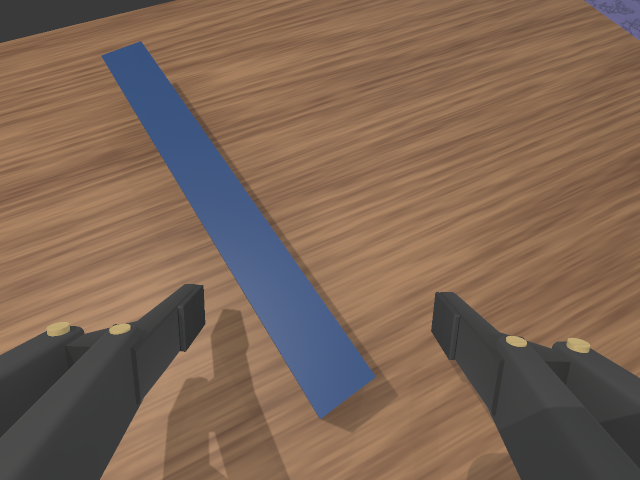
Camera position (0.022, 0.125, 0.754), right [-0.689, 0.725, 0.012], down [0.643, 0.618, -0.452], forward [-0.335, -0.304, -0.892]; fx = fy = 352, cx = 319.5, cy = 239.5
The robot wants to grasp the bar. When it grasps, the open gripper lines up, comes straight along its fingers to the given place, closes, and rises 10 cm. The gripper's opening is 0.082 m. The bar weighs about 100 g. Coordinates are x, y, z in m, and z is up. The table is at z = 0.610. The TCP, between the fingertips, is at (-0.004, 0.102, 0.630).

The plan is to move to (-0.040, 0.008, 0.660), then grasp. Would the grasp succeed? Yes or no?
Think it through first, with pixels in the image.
Open fingertips: (108, 58) and (314, 64)
Their height above the table: 0.050 m
Way in: clear.
Between the pads: nothing. They close 0.023 m short of it.
Answer: No
